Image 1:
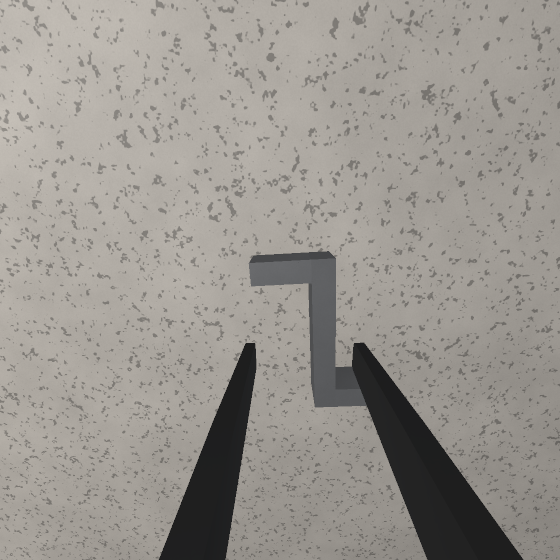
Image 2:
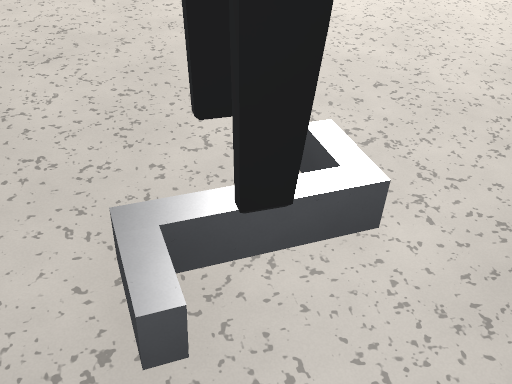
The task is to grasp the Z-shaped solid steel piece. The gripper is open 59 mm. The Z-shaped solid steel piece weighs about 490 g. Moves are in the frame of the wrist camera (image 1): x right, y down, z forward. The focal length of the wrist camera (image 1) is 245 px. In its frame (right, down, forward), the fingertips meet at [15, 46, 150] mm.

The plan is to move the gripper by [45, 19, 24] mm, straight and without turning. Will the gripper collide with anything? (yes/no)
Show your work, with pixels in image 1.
Path of the gripper's tip: [304, 354] to [364, 370]
Height above the table: 33 mm to 14 mm
After 46 mm, a finger hits the Z-shaped solid steel piece at [314, 363].
Answer: yes
